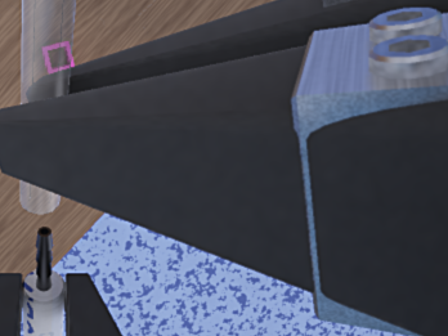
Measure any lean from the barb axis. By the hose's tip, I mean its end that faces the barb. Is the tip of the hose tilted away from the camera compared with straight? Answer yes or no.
yes

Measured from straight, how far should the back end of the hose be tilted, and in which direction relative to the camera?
1.6°, away from the camera

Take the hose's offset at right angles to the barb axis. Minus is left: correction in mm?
1.2 mm

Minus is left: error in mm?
-1.2 mm

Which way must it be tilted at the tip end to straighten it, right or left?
right

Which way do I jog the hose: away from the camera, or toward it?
away

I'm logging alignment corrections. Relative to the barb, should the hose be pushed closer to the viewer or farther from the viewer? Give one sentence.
It should be pushed farther from the viewer.
